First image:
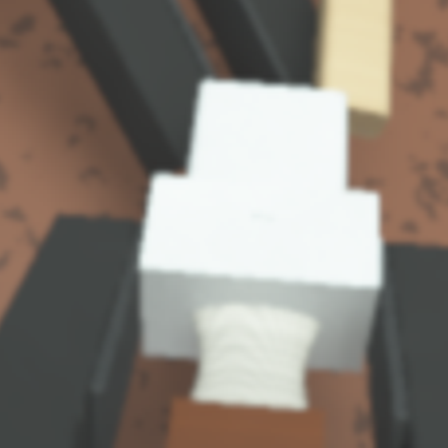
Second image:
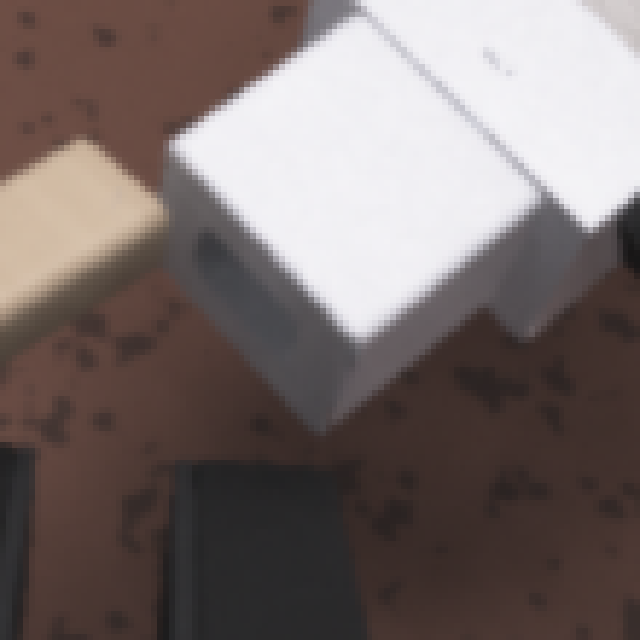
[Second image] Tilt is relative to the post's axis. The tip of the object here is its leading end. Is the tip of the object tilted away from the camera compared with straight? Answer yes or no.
yes
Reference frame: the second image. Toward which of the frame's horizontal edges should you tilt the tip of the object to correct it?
Toward the top edge
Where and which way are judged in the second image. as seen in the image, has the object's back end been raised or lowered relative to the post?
it's been raised.
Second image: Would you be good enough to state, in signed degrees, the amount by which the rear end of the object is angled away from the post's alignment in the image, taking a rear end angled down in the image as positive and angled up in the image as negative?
-3°
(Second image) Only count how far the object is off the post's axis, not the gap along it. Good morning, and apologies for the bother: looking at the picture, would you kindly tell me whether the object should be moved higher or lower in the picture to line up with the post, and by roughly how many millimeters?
Higher, by 9 mm
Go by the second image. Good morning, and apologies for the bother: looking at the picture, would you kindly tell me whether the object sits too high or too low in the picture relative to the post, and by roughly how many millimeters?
Too low, by 9 mm
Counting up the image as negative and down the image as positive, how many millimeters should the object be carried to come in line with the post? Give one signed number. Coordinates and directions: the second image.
-9 mm
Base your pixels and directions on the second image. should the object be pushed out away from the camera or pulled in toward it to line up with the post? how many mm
pushed out away from the camera, 4 mm
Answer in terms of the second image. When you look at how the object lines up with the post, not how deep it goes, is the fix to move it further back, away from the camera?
Yes
